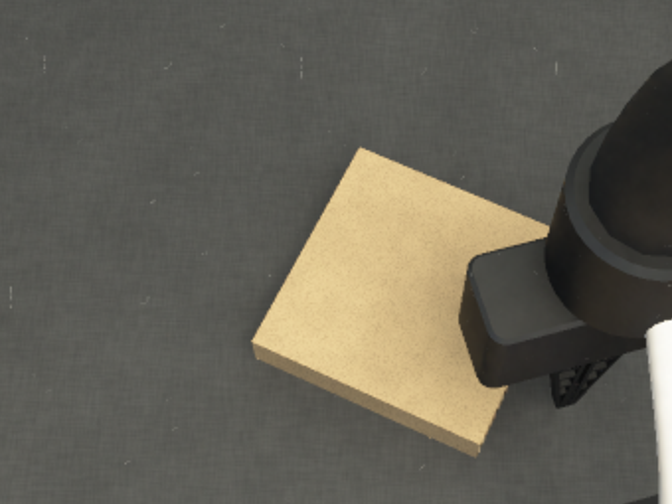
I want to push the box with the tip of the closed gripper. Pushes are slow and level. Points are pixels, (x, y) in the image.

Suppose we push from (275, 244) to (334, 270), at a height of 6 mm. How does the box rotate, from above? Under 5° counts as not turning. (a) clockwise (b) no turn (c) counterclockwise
b
